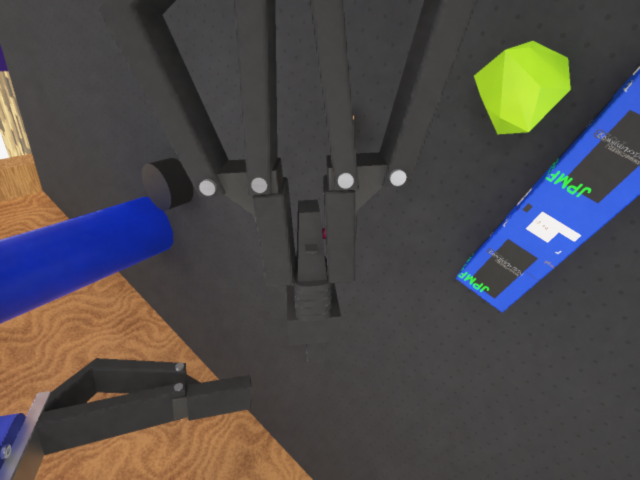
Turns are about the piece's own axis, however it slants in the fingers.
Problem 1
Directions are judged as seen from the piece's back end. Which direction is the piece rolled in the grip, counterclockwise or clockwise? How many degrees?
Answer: 5° counterclockwise
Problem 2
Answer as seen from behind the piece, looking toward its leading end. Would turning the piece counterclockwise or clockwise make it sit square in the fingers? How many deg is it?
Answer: 5° clockwise
